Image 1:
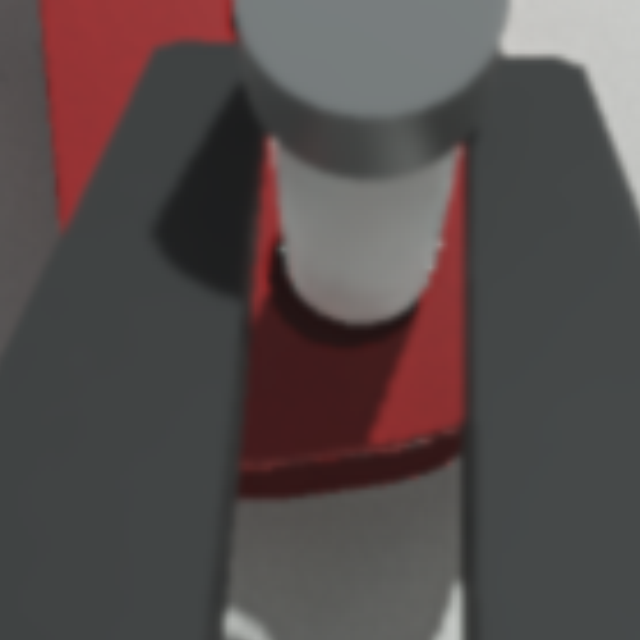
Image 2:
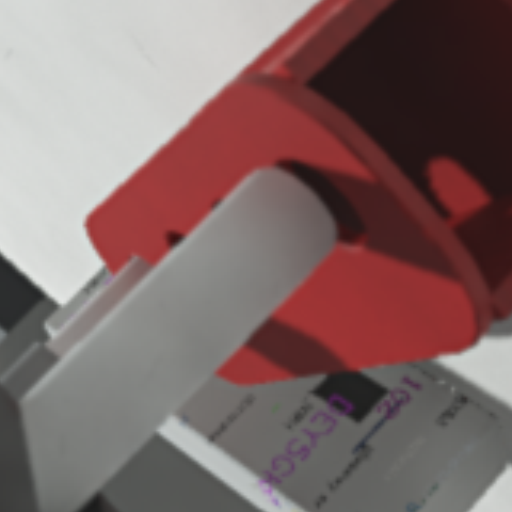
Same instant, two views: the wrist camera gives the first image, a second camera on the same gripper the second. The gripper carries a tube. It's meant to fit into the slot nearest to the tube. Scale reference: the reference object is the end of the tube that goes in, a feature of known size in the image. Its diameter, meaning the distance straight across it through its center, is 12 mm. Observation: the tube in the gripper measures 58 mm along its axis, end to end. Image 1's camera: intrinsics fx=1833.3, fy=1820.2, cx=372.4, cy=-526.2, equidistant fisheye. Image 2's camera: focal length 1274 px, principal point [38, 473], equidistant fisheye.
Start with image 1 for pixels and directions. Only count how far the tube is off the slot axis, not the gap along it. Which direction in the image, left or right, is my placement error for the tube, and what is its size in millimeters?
Right, 1.2 mm

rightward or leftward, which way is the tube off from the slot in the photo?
rightward

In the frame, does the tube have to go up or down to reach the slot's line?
It has to go down in the frame.
